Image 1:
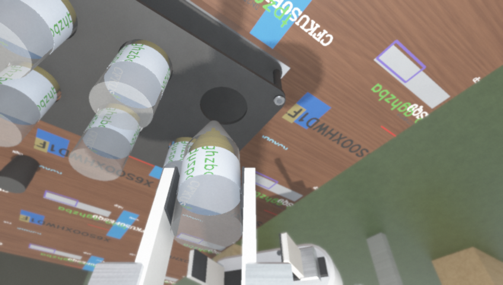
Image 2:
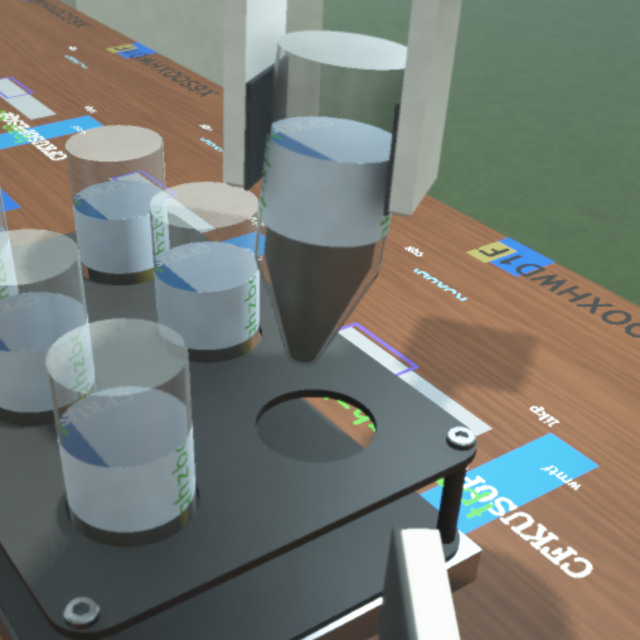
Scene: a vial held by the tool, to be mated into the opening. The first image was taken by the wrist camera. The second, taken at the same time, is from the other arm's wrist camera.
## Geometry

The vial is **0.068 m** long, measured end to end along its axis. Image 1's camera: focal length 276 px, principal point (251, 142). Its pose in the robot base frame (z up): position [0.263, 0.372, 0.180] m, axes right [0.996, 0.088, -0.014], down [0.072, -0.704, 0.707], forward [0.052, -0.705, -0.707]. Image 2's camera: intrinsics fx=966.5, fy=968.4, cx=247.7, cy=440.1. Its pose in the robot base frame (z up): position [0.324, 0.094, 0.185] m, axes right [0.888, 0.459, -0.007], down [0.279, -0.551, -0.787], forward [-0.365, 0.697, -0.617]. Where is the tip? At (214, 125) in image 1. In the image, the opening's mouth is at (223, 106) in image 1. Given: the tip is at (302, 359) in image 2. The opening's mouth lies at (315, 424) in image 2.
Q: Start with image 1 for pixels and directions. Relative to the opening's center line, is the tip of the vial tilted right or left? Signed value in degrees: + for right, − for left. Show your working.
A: Tip at (214, 125)
50 mm back along its center line: (209, 194)
If it were straight, that would be at (201, 200)
The difference has a component of 7.0 px right
At about 2.3 px/mm, that's 7.0 / 2.3 = 3.0 mm
Its back end leans asin(3.0 / 50) = 3° that way, so its tip points left
Answer: -3

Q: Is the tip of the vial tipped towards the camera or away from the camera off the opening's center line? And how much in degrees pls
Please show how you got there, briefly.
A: If it were straight, the vial would be seen about 42° from end-on
It's seen about 37° from end-on
Its back end leans 42 - 37 = 5° towards the camera, so its tip points away from the camera
Answer: away, 5°

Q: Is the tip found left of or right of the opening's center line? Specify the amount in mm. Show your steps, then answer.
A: Tip at (214, 125), opening at (223, 106)
Gap along the axis ≈ 17.5 mm
Pushed straight in, it lands at (217, 106)
Its miss has a component of 6.6 px left
Scale that way ≈ 1.64 px/mm
Offset = 6.6 / 1.64 = 4.0 mm
Answer: left, 4.0 mm
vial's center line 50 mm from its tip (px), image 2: (335, 144)
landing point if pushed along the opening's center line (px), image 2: (300, 420)

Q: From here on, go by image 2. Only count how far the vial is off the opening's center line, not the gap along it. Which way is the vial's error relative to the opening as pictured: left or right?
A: Left
